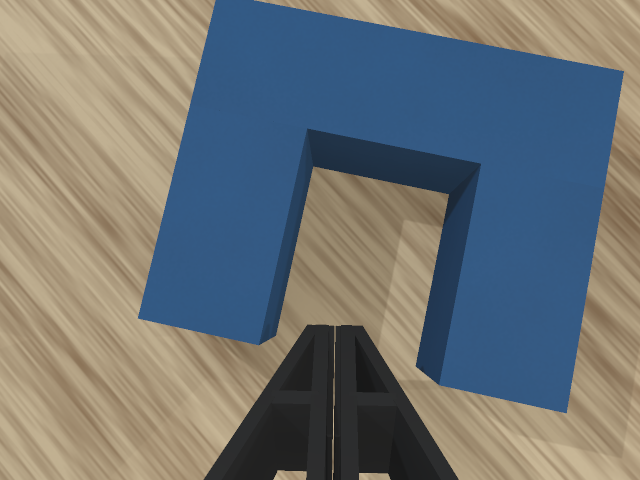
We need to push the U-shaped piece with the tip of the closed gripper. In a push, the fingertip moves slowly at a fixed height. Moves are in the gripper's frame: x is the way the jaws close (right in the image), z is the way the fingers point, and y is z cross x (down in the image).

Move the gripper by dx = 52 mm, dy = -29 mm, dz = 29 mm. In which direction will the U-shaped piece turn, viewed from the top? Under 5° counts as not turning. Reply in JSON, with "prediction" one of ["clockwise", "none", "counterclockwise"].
{"prediction": "counterclockwise"}

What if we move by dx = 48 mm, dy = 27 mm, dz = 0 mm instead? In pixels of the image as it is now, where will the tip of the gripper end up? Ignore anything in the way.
(532, 431)
